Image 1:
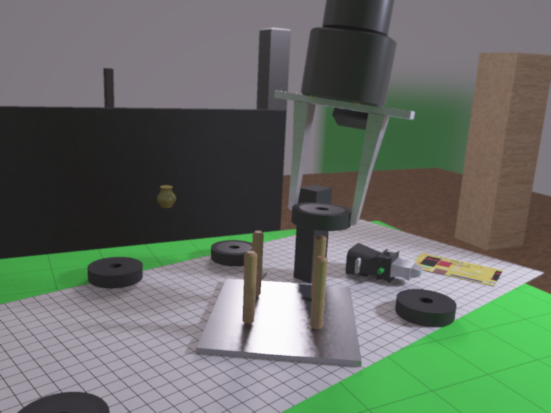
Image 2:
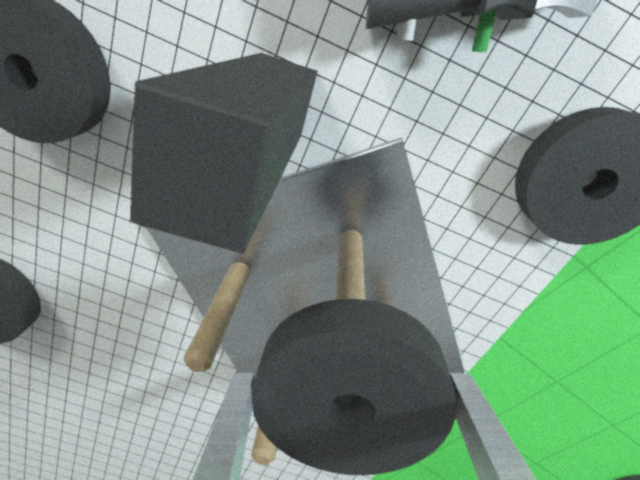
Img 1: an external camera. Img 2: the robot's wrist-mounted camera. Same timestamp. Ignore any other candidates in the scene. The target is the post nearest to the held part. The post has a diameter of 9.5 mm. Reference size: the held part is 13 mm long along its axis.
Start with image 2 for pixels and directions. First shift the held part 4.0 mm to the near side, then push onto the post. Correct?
No. Tilt the held part's rear end 2 degrees to the far side, pivoting on its leading end. Then make that move, and guide it straight on.
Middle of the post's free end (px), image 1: [320, 236]
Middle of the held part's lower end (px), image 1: [320, 223]
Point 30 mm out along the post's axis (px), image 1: [323, 200]
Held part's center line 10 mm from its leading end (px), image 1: [321, 211]
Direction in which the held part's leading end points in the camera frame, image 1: [-0.06, 0.98, 0.20]
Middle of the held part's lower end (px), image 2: [351, 372]
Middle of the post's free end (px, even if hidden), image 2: [349, 330]
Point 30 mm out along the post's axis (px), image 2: [349, 423]
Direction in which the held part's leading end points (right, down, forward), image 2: [0.08, -0.44, 0.89]
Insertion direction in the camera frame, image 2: [0.07, -0.48, 0.87]
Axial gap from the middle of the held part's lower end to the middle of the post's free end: 11.7 mm
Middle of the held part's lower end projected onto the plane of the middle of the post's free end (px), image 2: [351, 341]
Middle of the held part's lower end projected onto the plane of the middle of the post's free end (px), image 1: [320, 237]

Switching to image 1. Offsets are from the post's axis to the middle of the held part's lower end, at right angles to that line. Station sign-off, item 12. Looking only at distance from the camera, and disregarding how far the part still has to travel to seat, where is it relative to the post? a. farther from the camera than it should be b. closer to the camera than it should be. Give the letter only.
b

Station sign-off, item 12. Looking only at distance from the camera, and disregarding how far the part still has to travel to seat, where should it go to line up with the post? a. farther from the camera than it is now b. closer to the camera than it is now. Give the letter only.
a
